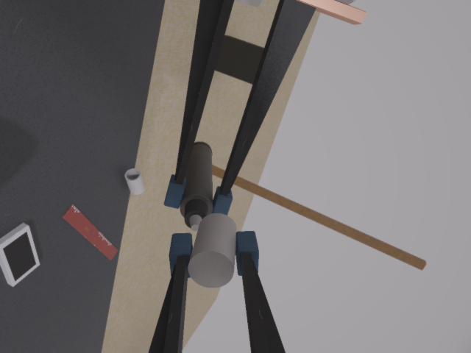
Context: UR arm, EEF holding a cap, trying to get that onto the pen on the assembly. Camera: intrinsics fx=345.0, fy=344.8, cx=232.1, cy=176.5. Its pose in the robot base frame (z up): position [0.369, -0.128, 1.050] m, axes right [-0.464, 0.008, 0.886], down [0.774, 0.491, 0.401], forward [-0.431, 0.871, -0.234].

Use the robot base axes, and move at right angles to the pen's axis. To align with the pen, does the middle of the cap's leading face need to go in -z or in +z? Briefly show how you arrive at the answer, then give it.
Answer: Move right ≈ -11.3 mm, along [-0.48, 0.08, 0.87]
Move away from the camera ≈ 5.1 mm, along [0.54, 0.81, 0.23]
z: -11.3 × 0.87 + 5.1 × 0.23 = -8.7 mm
Final answer: -z
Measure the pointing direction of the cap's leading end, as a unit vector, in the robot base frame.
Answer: [-0.73, 0.60, -0.33]
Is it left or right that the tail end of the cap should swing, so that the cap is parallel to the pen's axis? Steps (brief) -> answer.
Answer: Leading end at (217, 229)
30 mm back along its center line: (210, 269)
If it were straight, that would be at (219, 271)
The difference has a component of 8.7 px left
At about 2.47 px/mm, that's 8.7 / 2.47 = 3.5 mm
Its tail end leans asin(3.5 / 30) = 7° that way, so its leading end points right
Final answer: Right
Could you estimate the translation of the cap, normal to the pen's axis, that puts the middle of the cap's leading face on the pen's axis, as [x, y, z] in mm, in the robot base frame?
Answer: [8.2, 3.2, -8.7]
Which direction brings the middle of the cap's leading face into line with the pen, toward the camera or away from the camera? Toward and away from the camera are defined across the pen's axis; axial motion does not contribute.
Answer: Away
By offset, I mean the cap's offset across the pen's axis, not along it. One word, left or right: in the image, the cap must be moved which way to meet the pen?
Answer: left
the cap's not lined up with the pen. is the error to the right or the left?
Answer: to the right
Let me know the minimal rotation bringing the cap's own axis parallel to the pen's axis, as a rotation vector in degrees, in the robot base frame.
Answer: [-4, -5, -1]
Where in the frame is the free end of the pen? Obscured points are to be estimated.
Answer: (195, 227)
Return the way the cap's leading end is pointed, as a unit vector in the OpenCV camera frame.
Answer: [0.06, -0.41, 0.91]
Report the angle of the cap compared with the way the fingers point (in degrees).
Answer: 7°
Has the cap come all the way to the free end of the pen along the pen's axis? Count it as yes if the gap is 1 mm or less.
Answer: No
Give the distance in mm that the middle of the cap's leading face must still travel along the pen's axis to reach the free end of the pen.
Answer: 9.0 mm
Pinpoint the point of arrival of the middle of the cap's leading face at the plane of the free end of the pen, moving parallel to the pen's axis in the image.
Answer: (217, 219)
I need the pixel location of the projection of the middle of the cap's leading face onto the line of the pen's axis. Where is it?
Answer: (194, 238)
